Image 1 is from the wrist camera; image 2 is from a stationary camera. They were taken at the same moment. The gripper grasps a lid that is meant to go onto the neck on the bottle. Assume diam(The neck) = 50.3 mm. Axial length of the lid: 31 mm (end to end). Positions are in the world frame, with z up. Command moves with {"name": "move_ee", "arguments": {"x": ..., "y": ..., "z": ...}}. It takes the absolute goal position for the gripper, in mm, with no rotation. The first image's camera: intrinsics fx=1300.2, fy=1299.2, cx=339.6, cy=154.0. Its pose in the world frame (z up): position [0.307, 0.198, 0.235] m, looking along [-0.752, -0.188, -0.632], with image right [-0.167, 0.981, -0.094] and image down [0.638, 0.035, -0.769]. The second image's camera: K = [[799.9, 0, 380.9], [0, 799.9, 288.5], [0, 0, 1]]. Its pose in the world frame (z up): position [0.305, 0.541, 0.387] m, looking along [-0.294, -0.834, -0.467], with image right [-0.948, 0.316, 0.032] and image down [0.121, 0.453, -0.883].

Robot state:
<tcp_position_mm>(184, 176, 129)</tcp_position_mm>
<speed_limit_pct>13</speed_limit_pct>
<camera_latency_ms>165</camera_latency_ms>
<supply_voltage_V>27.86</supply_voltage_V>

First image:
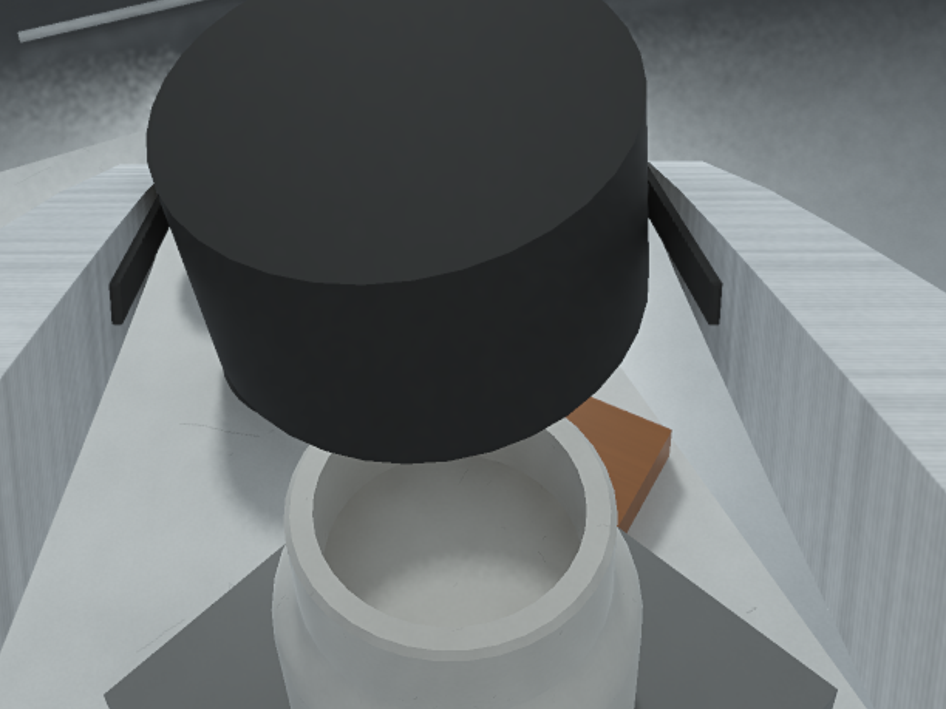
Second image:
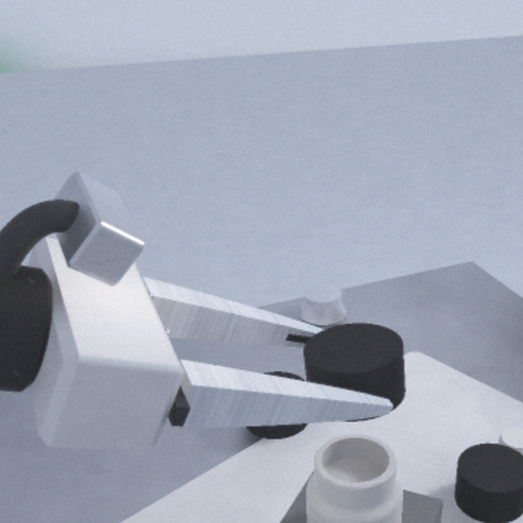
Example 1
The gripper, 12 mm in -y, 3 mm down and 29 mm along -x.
{"name": "move_ee", "arguments": {"x": 155, "y": 164, "z": 126}}
